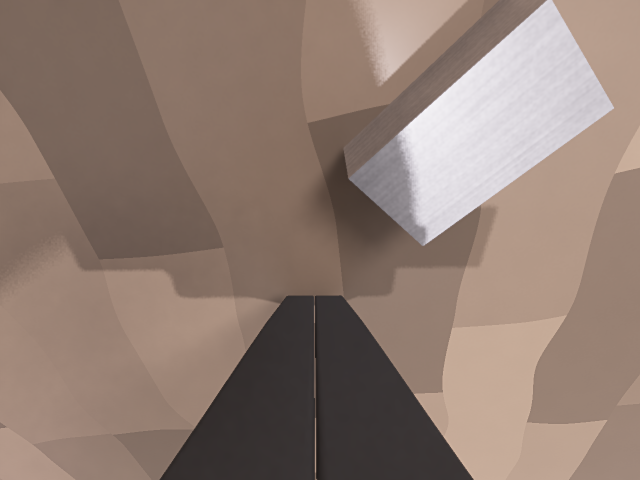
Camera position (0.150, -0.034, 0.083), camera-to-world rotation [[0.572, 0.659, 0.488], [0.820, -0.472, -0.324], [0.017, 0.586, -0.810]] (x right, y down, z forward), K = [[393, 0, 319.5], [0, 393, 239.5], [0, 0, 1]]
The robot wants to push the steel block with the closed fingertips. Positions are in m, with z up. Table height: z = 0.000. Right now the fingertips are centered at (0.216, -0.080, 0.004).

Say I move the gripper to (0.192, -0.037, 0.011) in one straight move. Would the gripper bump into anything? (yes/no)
yes

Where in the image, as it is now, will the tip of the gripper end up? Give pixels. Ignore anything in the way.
(421, 176)

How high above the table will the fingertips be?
0.011 m
